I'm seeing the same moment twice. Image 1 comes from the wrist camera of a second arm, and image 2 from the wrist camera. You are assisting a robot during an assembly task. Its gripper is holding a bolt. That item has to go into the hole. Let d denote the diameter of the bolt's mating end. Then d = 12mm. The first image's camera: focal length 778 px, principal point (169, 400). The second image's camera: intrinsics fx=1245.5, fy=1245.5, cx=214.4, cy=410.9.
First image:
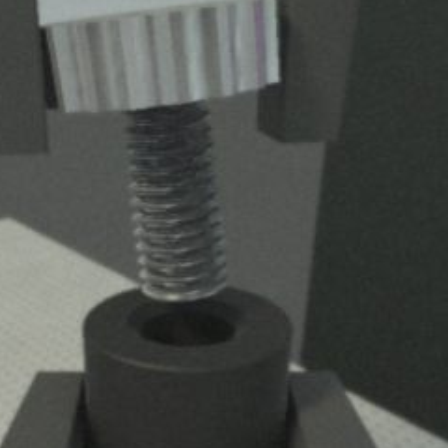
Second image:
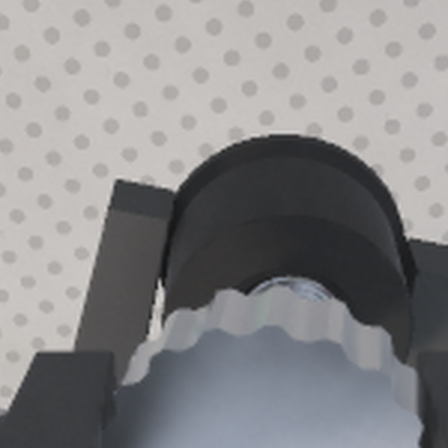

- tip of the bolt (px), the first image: (185, 287)
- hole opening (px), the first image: (187, 320)
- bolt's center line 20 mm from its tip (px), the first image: (168, 133)
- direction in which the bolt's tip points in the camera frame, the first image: [0.12, 0.88, 0.46]
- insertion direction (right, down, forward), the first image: [0.00, 0.87, 0.50]
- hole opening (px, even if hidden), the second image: (286, 334)
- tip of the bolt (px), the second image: (291, 324)
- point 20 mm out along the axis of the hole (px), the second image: (293, 427)
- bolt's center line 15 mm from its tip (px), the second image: (280, 385)
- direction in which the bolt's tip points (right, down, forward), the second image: [0.13, -0.46, 0.88]
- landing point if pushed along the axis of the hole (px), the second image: (290, 310)
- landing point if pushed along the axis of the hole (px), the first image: (185, 311)

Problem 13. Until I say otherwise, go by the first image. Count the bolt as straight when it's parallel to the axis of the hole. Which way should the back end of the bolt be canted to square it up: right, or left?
It should be canted right.

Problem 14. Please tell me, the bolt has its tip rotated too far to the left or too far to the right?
Too far to the right.

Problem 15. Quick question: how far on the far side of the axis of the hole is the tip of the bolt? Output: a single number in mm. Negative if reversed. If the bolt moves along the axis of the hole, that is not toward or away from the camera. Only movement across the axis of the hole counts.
+3

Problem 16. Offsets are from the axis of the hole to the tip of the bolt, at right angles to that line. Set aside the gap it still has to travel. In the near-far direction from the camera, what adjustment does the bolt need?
Move it nearer the camera.

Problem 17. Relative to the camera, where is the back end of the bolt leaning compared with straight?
Away from the camera

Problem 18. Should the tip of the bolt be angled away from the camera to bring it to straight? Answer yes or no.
yes
